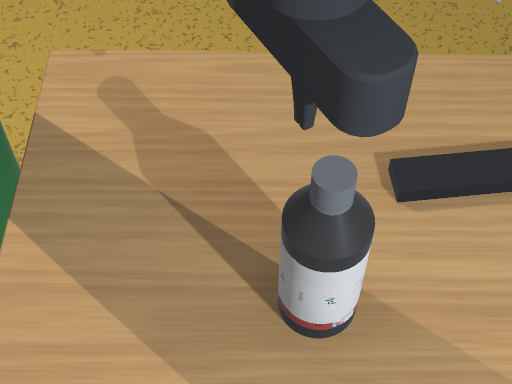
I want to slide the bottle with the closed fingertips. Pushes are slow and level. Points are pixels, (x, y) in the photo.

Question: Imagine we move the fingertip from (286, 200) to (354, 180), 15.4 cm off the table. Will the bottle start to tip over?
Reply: Yes.
